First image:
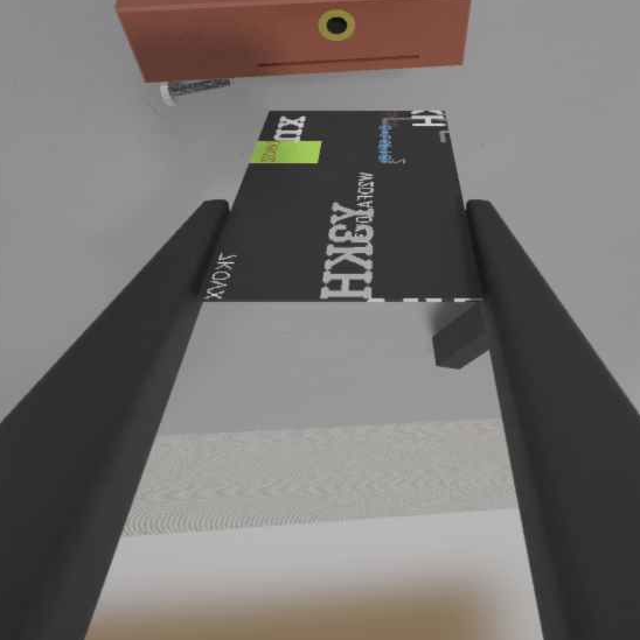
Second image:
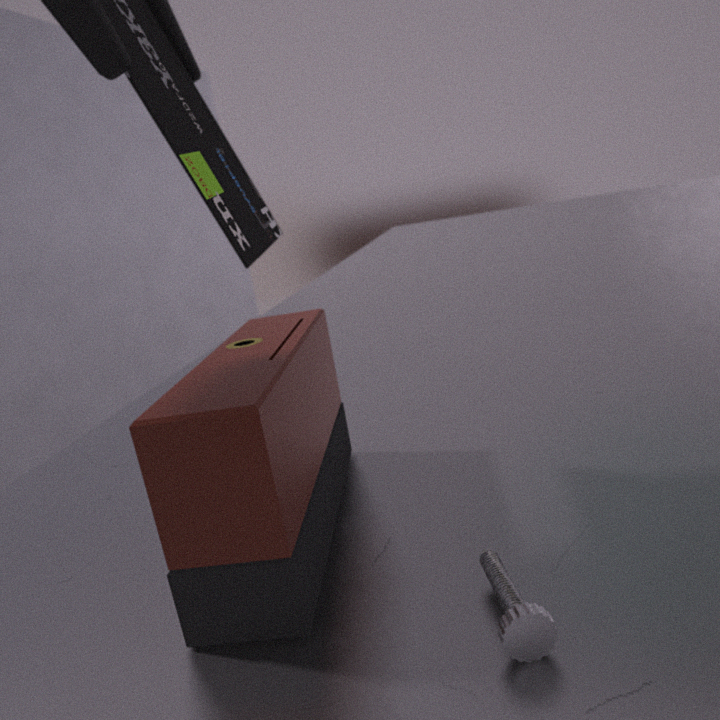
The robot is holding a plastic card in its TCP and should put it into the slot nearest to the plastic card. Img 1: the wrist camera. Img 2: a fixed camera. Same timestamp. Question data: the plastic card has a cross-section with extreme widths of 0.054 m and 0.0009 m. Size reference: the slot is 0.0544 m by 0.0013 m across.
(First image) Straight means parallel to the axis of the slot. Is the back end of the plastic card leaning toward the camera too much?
Yes
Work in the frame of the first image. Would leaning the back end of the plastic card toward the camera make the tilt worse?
Yes
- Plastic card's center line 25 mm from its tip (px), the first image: (353, 149)
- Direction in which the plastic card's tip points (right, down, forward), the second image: [0.49, 0.83, 0.28]
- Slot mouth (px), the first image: (339, 61)
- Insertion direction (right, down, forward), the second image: [0.17, 0.95, 0.26]
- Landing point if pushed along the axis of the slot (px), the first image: (352, 55)
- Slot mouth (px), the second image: (288, 336)
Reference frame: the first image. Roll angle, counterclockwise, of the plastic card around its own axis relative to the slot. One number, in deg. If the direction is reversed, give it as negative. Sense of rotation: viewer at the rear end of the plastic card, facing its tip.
-1
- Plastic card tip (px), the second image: (267, 249)
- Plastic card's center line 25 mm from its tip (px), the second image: (222, 176)
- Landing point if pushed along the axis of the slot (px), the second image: (284, 334)
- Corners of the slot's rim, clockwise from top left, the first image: (261, 63), (416, 55), (416, 58), (261, 66)
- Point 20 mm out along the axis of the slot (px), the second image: (275, 273)
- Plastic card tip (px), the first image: (357, 111)
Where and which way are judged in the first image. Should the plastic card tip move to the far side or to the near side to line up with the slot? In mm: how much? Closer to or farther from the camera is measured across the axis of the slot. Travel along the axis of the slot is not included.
Far side, 2.1 mm
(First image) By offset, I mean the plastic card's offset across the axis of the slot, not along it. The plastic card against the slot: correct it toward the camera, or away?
away
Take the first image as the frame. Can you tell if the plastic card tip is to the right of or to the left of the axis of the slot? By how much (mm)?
Right, 4.5 mm
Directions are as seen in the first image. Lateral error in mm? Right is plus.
4.5 mm
